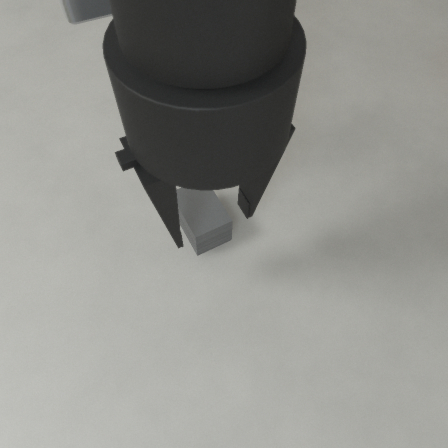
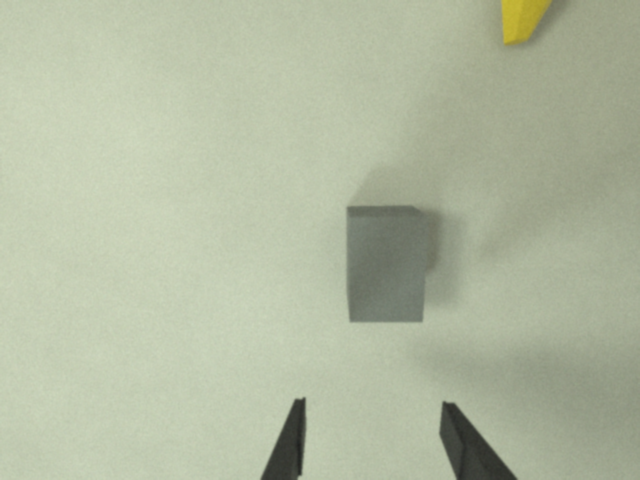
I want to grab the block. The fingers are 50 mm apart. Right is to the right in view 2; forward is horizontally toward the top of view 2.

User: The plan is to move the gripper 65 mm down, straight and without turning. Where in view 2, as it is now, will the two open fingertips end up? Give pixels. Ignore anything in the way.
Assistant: [314, 329] and [404, 330]

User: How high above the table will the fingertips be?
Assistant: 9 mm

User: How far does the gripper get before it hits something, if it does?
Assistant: All the way

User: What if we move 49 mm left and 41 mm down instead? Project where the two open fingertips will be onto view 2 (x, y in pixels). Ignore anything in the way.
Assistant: [213, 350] and [314, 352]

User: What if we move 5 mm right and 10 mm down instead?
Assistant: [321, 396] and [446, 399]
